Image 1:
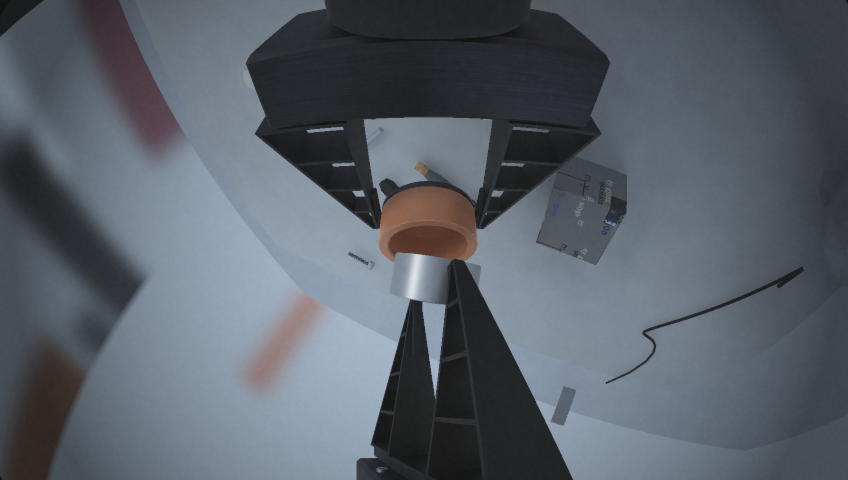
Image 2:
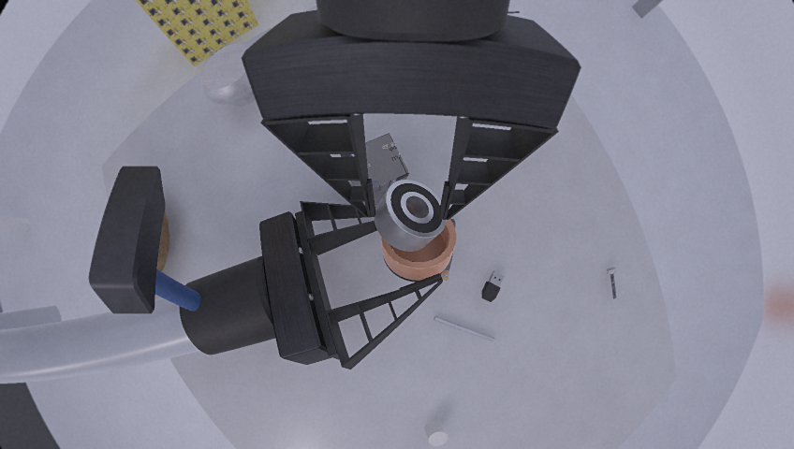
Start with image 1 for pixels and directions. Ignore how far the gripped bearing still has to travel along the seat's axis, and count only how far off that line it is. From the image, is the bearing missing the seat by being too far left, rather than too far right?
No
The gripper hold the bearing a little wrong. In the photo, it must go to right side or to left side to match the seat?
Left side
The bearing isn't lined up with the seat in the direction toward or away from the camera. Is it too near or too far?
Too near
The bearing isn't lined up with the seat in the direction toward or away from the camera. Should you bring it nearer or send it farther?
Farther
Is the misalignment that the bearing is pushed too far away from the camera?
No
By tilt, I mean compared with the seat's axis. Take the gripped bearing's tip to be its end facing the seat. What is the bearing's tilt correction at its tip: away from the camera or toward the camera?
The tip needs 23° away from the camera.
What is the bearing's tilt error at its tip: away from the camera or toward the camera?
The tip is off by 23° toward the camera.
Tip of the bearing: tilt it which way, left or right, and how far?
10° to the left
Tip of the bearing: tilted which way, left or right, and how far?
10° to the right
